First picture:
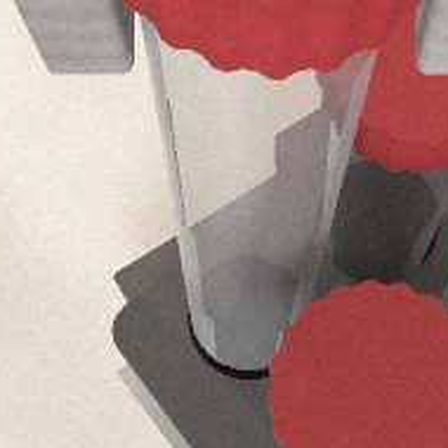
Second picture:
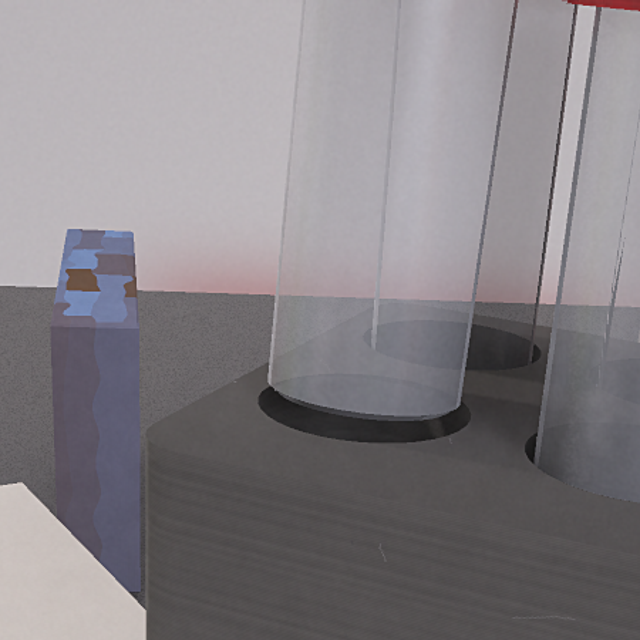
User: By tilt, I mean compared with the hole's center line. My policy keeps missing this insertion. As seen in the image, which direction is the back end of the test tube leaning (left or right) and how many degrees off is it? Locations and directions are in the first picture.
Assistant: Right, 5.0 degrees
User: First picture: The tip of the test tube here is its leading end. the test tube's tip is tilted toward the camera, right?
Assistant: yes
